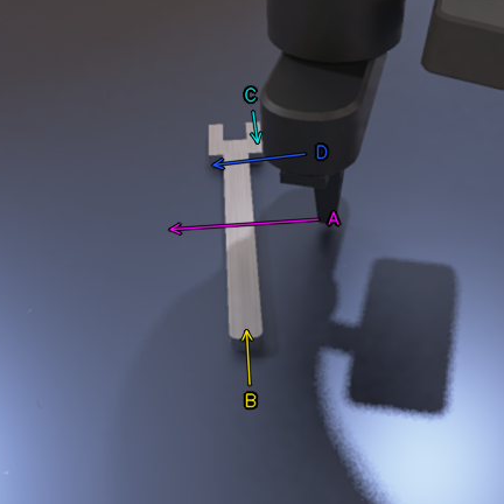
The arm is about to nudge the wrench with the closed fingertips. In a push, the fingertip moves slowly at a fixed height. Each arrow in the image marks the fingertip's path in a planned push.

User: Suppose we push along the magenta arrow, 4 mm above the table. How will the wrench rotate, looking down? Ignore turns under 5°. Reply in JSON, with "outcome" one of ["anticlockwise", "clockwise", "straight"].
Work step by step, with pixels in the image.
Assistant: The push goes from (318, 219) to (170, 229).
In the image, it goes mostly left.
The center of mass is at (239, 207).
The push's line passes below the center of mass.
Pushing left, below the center of mass, turns it clockwise.
Answer: {"outcome": "clockwise"}
